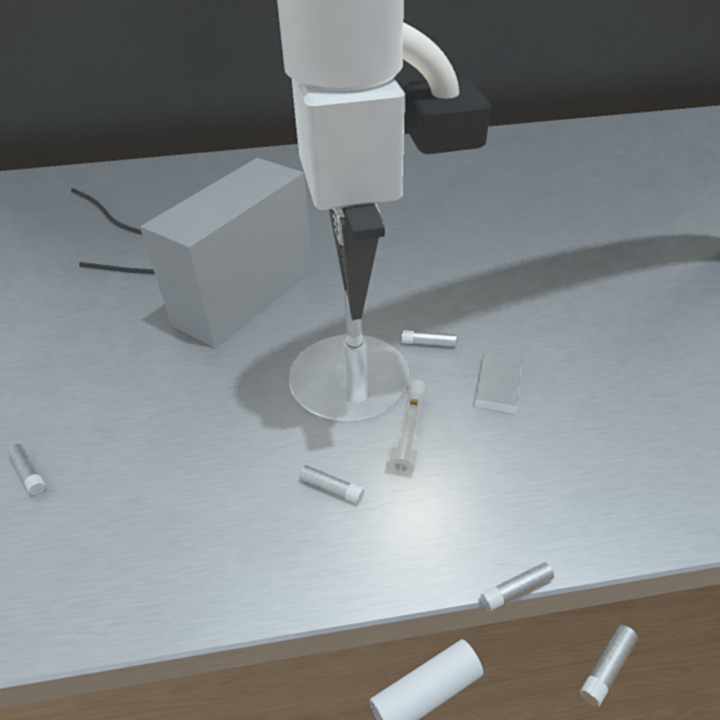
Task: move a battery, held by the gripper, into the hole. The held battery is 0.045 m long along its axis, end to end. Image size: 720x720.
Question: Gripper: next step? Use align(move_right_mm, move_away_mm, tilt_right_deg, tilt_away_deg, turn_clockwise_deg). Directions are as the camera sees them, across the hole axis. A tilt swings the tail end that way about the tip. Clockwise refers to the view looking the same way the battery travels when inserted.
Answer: align(0.0, 0.0, 0, 0, 0)
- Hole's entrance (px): (354, 342)
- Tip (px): (354, 342)
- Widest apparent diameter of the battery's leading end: 14 px
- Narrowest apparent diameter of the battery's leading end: 10 px
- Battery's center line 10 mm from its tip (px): (354, 331)
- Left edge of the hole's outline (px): (346, 342)
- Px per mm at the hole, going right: 1.4
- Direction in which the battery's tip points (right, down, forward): [0.02, 0.72, 0.70]
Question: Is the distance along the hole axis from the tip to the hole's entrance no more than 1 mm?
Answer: Yes
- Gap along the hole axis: 0 mm
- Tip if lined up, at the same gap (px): (354, 342)
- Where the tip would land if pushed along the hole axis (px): (354, 342)
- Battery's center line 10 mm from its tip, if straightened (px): (354, 331)
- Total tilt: 0°
